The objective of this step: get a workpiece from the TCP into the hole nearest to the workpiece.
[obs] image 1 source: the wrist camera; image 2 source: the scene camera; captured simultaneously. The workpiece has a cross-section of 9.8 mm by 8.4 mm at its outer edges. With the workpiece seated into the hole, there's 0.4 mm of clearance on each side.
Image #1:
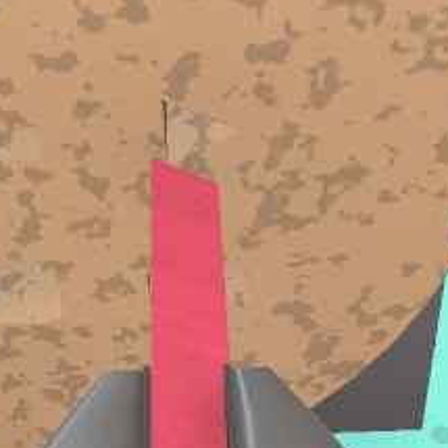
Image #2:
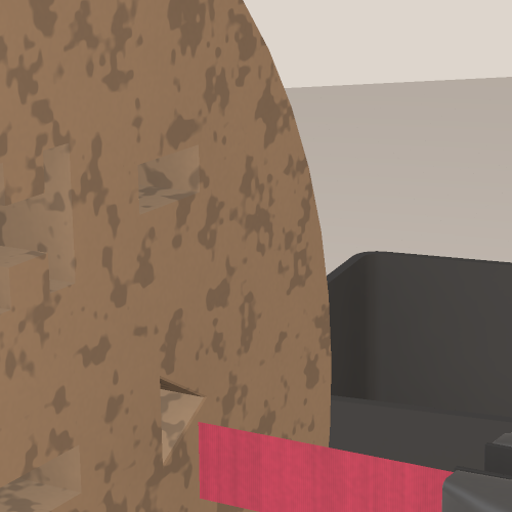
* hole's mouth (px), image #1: (189, 133)
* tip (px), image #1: (174, 185)
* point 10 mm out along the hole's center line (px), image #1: (192, 185)
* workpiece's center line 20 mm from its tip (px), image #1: (177, 301)
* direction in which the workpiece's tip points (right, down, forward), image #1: [0.01, -0.65, 0.76]
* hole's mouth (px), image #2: (177, 413)
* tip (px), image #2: (211, 453)
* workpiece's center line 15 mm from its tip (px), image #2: (319, 475)
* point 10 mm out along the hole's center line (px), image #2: (246, 427)
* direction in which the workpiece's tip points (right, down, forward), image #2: [-0.86, -0.10, 0.50]
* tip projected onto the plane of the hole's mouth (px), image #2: (167, 443)
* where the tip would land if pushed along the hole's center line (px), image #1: (173, 153)

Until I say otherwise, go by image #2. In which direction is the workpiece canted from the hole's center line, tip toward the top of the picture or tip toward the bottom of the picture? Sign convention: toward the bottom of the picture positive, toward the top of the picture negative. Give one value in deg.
0

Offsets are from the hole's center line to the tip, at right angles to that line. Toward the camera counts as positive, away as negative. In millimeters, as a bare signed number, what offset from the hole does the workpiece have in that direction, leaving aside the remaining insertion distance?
0.7

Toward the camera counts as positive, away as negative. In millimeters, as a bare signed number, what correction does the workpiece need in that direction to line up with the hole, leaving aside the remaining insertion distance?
-0.7

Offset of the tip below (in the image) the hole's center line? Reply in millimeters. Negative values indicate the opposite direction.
3.8

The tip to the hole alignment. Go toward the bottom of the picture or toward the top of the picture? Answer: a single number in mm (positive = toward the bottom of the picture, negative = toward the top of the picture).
-3.8

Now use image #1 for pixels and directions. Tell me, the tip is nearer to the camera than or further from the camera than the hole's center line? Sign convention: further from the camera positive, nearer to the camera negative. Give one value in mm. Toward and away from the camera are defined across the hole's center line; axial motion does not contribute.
3.2

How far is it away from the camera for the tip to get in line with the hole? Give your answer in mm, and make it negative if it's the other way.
-3.2

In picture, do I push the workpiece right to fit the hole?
Yes

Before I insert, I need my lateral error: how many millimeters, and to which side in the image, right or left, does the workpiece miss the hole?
2.2 mm, left
